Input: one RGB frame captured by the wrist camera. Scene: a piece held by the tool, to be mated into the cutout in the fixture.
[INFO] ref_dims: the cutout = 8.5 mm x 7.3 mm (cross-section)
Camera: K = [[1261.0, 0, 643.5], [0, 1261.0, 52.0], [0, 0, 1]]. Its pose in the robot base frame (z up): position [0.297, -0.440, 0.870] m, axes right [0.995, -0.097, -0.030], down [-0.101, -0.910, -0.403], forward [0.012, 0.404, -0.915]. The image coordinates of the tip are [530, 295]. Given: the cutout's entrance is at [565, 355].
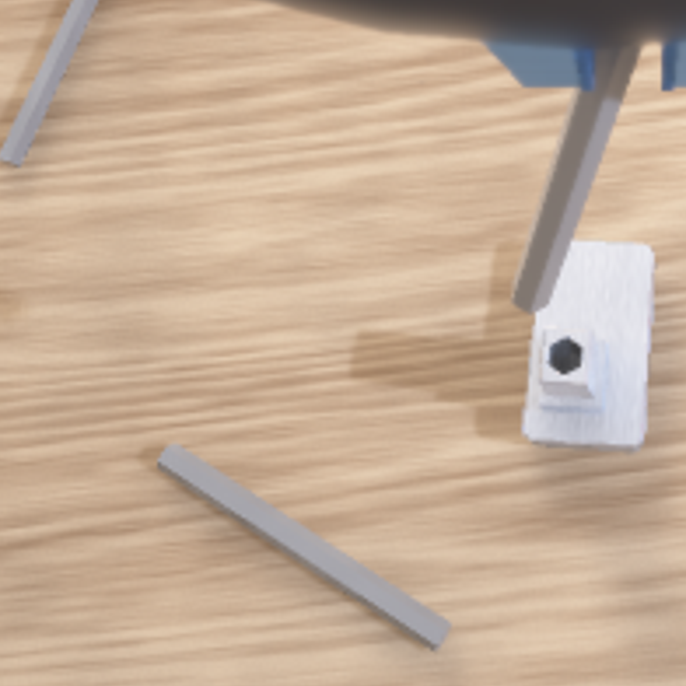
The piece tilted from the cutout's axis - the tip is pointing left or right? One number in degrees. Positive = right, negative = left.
-15

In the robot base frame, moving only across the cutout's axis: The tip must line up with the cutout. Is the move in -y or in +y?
+y

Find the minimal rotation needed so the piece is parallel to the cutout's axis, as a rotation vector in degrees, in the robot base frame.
[15, -17, 0]

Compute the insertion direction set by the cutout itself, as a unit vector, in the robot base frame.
[0.00, 0.00, -1.00]

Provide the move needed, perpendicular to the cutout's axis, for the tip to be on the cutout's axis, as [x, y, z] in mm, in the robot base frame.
[0.1, 2.7, 0.0]

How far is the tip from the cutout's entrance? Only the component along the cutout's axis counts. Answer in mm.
Hard to tell when looking along the axis: probably 56 to 86 mm. A side view would settle it.

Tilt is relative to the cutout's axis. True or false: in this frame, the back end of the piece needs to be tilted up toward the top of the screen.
False

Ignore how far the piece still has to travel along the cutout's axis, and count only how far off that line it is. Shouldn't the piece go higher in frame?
Yes

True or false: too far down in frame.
True
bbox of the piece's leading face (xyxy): [511, 278, 548, 313]
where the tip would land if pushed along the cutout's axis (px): [565, 367]
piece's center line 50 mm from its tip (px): [588, 122]
